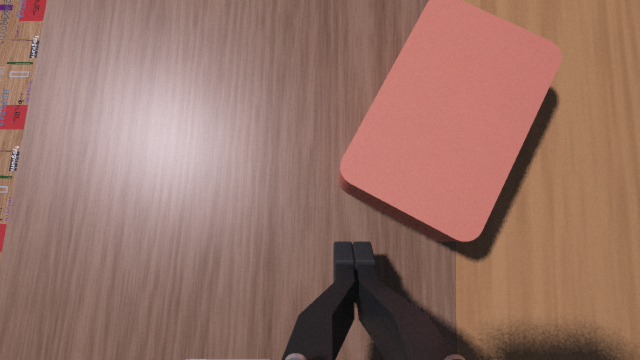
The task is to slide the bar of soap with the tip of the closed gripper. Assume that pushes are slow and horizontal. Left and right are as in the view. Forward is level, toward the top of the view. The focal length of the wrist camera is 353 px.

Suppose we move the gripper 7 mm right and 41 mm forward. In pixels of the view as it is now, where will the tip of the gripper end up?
(366, 165)

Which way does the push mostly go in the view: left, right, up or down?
up

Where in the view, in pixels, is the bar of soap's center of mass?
(442, 121)

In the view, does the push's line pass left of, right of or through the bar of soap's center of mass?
Left of it

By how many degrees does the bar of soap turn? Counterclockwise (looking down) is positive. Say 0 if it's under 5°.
-14

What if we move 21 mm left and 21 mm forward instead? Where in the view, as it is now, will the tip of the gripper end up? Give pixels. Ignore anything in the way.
(302, 211)

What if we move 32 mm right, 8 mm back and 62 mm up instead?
(504, 311)

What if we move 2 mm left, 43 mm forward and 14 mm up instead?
(347, 153)

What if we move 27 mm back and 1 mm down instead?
(352, 330)

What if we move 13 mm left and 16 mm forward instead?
(319, 223)
